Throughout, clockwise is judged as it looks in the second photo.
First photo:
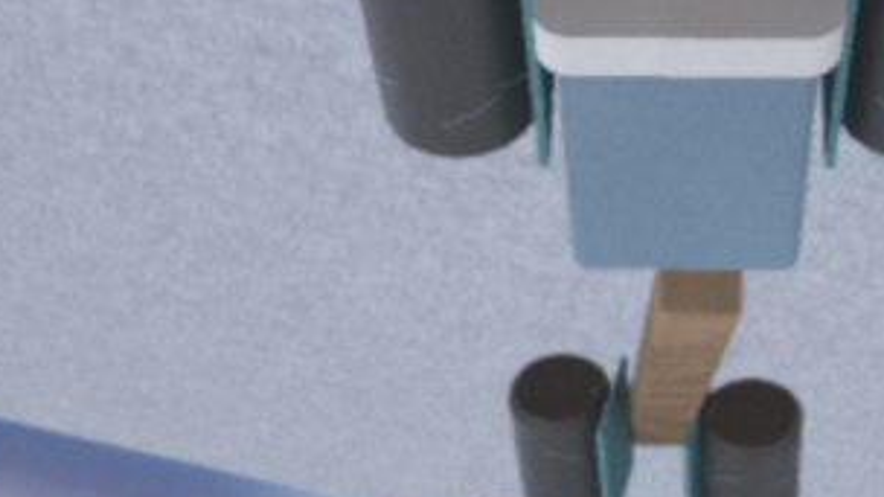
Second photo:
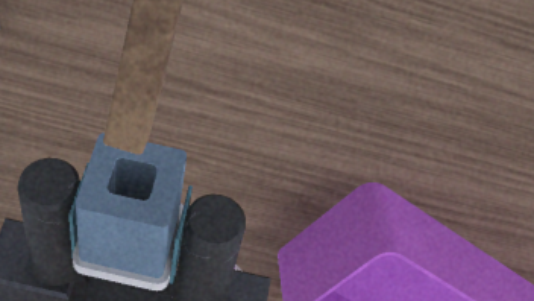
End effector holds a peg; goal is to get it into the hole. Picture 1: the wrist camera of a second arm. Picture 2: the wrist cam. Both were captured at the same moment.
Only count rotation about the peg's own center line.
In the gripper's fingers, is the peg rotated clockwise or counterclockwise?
Clockwise
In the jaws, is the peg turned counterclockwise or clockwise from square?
Clockwise
